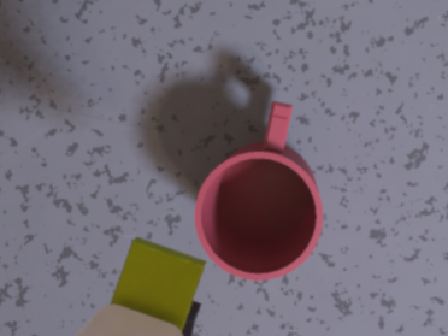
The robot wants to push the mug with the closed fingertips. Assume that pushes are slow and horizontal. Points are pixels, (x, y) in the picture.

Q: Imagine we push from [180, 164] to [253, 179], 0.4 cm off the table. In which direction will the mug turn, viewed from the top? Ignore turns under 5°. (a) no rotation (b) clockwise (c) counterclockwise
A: a
